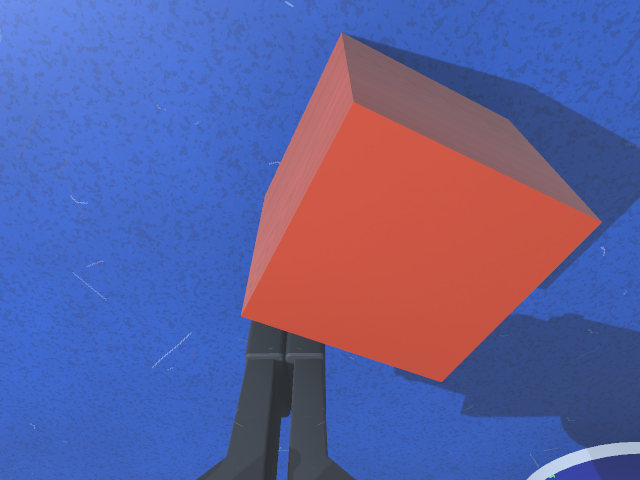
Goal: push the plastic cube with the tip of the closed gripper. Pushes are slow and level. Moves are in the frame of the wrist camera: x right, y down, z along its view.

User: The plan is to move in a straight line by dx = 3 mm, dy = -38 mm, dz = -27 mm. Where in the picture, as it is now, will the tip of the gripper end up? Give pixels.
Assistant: (297, 178)

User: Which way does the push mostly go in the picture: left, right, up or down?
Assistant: up

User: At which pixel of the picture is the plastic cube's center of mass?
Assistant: (391, 205)

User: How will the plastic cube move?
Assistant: It slides, and turns clockwise by about 30° (seen from above).
